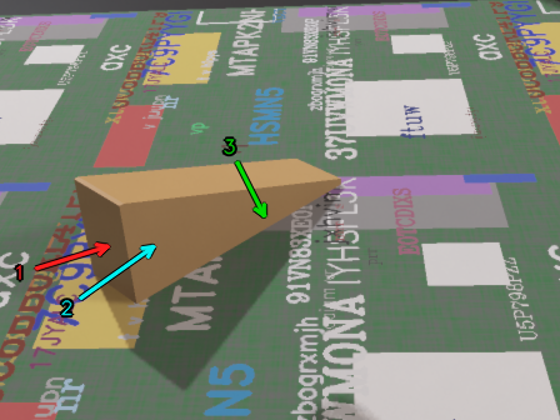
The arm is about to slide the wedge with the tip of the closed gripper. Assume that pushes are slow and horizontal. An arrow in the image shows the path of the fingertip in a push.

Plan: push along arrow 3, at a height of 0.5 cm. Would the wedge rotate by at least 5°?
Yes.
